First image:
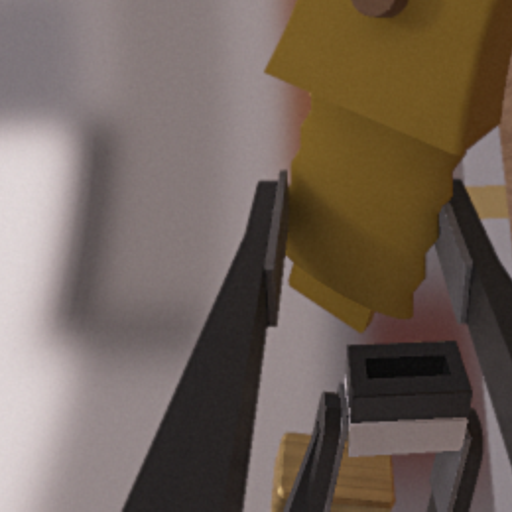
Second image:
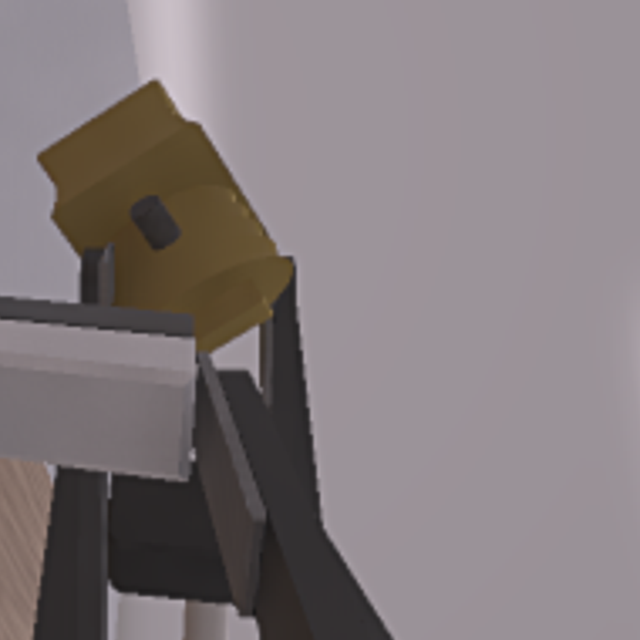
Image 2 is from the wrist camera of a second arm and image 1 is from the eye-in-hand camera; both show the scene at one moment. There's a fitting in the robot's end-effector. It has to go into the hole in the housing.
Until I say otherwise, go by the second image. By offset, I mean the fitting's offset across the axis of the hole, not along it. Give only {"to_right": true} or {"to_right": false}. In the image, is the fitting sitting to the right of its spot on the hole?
{"to_right": true}

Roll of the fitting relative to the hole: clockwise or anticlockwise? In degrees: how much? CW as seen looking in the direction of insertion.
36° clockwise

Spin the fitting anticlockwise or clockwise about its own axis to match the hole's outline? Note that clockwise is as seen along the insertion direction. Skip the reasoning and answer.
anticlockwise

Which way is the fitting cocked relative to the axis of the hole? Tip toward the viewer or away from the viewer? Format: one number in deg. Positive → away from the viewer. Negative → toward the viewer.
11

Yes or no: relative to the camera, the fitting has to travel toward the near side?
Yes

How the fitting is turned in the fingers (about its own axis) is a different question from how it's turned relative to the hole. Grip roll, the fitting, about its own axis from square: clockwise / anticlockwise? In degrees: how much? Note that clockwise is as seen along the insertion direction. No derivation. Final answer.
31° clockwise

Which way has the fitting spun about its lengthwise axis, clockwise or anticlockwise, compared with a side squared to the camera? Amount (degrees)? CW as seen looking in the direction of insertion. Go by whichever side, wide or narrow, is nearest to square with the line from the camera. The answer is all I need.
4° clockwise

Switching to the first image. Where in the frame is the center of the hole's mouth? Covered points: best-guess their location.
[407, 366]

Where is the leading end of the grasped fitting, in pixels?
[327, 304]

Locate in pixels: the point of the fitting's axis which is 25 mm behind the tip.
[358, 202]

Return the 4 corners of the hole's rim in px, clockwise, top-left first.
[364, 358], [445, 354], [451, 374], [367, 378]

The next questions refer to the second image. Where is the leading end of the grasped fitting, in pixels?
[222, 336]

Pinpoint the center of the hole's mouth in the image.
[88, 348]

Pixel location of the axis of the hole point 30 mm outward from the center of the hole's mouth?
[105, 291]

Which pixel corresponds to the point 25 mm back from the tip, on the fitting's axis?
[187, 273]

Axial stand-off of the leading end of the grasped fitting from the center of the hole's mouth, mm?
29.1 mm

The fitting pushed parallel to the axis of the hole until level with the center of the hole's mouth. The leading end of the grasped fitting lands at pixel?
[233, 403]

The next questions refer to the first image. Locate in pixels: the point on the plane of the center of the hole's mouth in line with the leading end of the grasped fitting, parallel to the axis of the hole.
[324, 394]

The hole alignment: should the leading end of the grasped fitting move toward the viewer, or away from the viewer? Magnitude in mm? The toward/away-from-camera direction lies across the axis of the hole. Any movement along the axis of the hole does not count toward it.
10.2 mm away

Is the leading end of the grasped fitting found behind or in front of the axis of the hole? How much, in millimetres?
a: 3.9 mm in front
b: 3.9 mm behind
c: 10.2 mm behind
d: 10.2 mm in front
d
